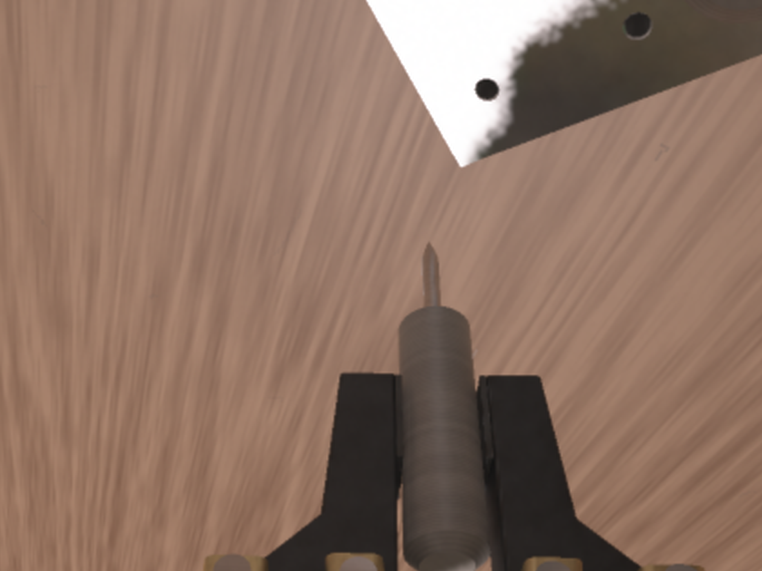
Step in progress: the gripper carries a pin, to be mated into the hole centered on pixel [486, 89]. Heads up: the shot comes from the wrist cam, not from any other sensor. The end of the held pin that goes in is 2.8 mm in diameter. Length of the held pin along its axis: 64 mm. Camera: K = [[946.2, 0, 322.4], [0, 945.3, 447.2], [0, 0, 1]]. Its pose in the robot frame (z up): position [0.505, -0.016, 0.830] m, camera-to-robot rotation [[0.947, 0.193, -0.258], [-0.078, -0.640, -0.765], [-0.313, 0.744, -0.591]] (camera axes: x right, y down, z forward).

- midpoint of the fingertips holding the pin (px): (437, 398)
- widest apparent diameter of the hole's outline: 22 px
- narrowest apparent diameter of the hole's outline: 21 px
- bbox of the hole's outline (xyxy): [475, 79, 497, 100]
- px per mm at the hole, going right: 6.9
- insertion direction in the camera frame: [0.31, -0.74, 0.59]
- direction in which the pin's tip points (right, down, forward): [0.03, -0.79, 0.62]
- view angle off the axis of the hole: 31°
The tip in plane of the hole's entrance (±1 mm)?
yes
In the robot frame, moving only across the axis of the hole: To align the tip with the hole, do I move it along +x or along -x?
+x
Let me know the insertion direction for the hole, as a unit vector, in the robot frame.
[0.00, 0.00, -1.00]
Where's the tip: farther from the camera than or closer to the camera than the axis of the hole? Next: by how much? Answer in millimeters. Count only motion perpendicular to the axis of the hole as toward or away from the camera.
farther, 29.9 mm
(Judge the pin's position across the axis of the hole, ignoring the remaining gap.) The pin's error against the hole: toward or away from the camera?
Away
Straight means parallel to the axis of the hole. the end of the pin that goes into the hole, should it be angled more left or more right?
right
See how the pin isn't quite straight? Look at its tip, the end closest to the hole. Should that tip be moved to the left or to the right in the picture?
Right
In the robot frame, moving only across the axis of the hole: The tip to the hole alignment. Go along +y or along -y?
+y
